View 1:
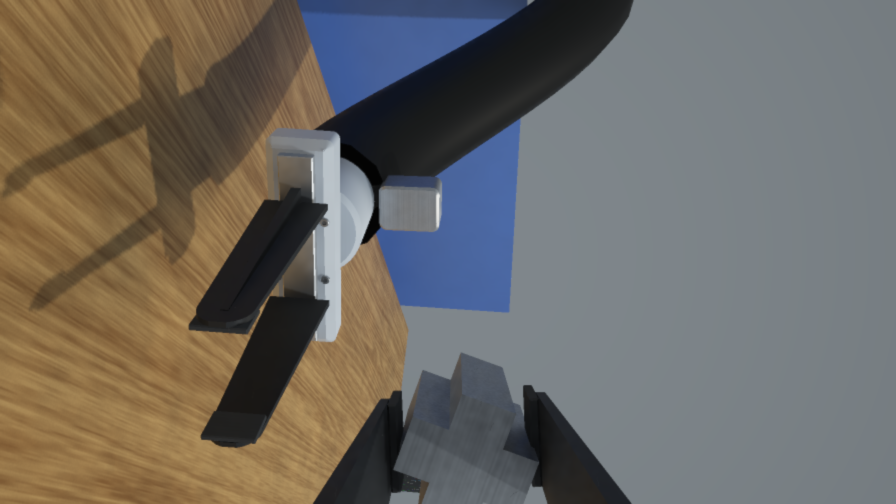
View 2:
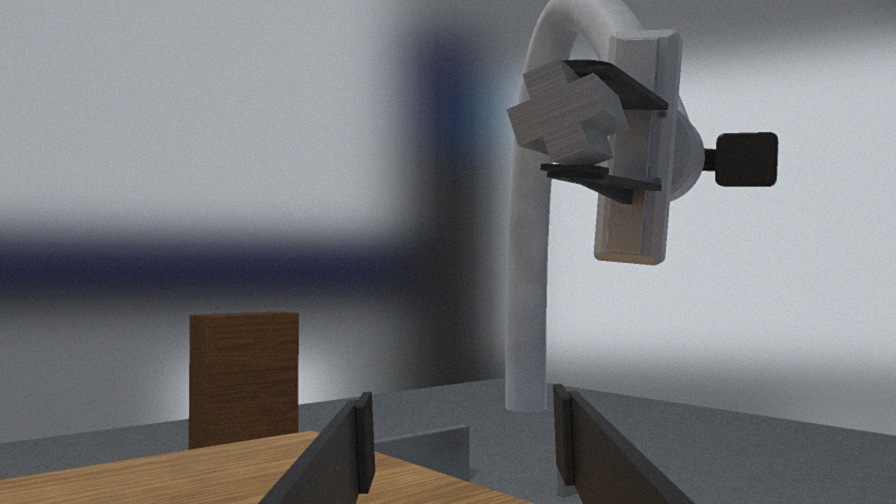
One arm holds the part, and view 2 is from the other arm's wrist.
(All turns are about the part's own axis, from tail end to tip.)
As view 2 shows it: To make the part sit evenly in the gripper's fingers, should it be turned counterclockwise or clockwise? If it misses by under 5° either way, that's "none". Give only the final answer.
clockwise

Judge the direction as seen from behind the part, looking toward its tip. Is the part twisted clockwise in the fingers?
yes
